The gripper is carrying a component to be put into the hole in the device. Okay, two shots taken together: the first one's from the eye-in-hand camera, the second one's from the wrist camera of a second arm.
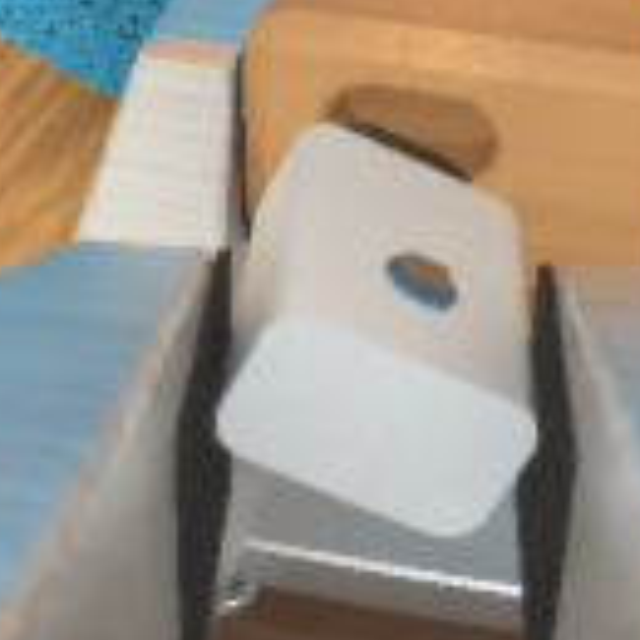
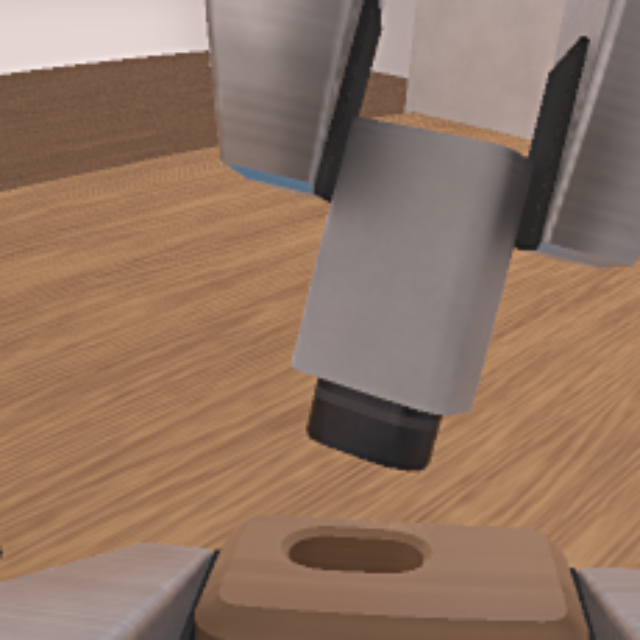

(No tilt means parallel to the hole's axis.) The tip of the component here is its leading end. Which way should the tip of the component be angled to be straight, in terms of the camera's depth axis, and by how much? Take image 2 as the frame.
Away from the camera, 8°
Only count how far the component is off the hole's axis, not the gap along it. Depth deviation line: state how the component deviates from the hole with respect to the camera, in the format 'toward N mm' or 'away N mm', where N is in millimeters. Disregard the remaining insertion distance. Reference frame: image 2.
away 2 mm
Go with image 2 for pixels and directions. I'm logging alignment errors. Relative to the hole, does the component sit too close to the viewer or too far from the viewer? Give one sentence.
It sits too far from the viewer.
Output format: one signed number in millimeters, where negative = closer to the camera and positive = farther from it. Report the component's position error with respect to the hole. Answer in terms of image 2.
2
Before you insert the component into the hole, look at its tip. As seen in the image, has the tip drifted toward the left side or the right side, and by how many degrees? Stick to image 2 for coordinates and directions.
The left side, 11 degrees
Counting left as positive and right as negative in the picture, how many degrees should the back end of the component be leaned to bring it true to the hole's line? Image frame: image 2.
11°
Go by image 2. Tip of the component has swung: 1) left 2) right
1
